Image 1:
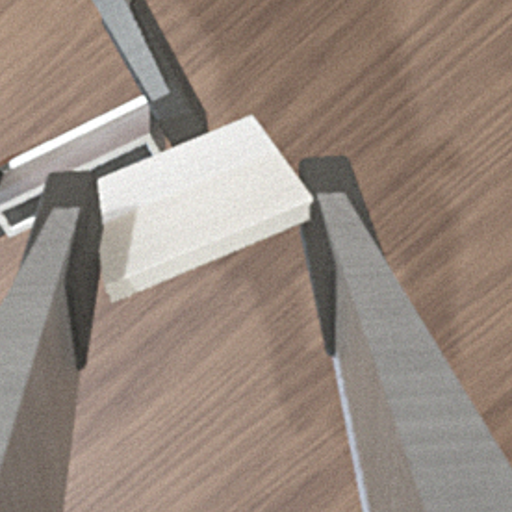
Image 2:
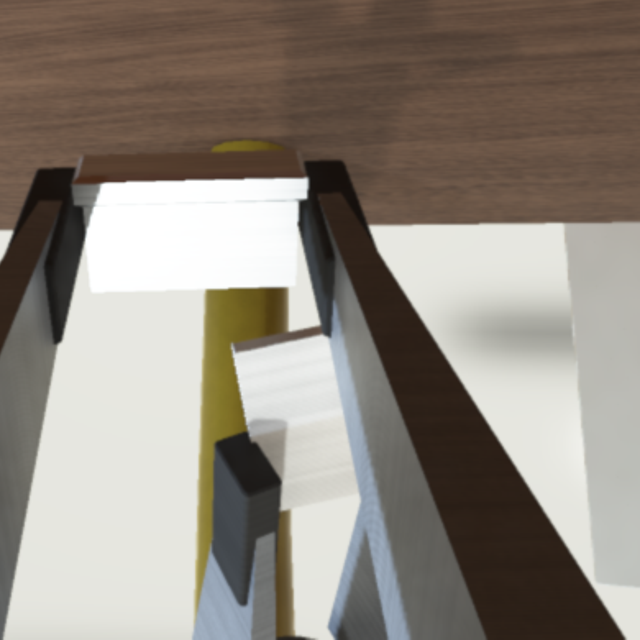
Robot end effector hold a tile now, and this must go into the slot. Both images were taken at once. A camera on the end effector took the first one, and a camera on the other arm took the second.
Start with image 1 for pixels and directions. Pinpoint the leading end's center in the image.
[174, 155]

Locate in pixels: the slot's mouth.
[77, 186]

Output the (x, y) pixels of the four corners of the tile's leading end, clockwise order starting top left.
[91, 182], [251, 115], [257, 129], [97, 196]

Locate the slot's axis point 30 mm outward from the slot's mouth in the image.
[65, 253]

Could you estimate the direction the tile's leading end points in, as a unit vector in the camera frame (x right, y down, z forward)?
[-0.16, -0.31, 0.94]

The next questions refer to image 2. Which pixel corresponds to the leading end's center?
[317, 330]

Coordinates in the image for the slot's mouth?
[193, 276]

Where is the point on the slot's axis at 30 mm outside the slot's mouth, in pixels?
[197, 386]

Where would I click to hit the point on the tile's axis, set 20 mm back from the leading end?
[327, 402]

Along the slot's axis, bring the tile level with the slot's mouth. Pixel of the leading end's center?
[319, 279]

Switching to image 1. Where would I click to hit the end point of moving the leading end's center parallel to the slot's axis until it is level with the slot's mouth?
[173, 131]

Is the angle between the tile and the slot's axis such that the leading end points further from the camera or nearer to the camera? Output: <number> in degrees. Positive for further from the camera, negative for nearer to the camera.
+6

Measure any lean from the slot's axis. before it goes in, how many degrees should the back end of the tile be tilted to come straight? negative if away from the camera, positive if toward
-6°

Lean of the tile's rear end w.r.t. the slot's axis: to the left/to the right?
right

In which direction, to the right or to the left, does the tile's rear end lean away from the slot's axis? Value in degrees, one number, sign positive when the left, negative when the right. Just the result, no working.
-6

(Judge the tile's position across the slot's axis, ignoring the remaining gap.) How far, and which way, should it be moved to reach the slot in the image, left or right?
20.9 mm left

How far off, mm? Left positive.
-20.9 mm

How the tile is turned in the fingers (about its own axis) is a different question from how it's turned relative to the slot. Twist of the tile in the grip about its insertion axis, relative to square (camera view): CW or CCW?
CCW

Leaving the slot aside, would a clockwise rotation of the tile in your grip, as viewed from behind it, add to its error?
No

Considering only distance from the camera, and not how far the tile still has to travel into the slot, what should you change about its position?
Move it farther from the camera

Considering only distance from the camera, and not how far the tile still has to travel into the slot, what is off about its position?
It is too close to the camera

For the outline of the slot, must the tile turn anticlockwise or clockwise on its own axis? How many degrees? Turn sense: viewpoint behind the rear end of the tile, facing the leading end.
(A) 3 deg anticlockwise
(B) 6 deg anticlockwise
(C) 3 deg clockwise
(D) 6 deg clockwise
B

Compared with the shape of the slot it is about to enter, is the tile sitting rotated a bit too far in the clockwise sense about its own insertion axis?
Yes

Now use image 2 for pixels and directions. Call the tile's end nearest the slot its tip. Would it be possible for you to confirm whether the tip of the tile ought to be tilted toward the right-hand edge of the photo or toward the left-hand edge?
It ought to be tilted toward the right-hand edge.

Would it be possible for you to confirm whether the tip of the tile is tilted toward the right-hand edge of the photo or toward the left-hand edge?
It is tilted toward the left-hand edge.

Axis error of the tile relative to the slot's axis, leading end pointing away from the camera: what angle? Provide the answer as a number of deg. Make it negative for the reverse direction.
+1
